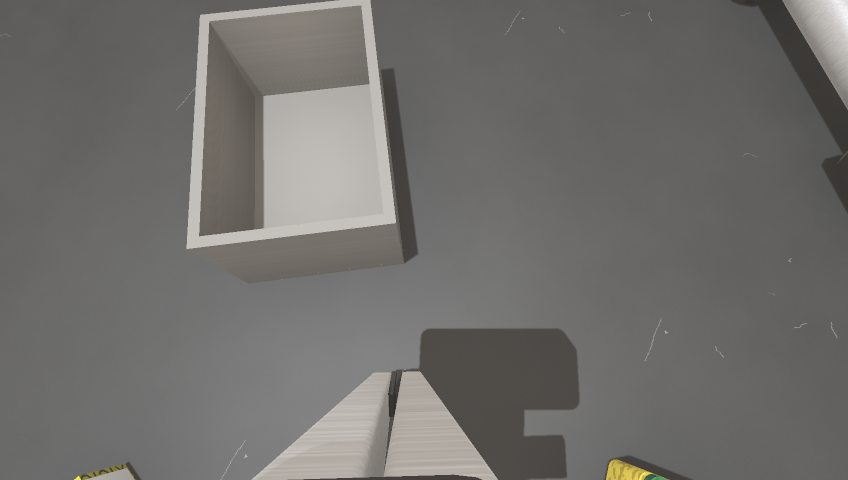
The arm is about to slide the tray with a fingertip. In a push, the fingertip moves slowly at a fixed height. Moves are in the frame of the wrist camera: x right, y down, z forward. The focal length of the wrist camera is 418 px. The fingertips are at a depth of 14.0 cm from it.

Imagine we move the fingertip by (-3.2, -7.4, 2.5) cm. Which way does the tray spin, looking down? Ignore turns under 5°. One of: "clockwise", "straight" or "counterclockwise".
straight

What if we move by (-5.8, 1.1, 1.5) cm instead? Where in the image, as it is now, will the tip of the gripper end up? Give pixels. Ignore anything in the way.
(244, 397)

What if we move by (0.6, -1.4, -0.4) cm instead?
(415, 343)
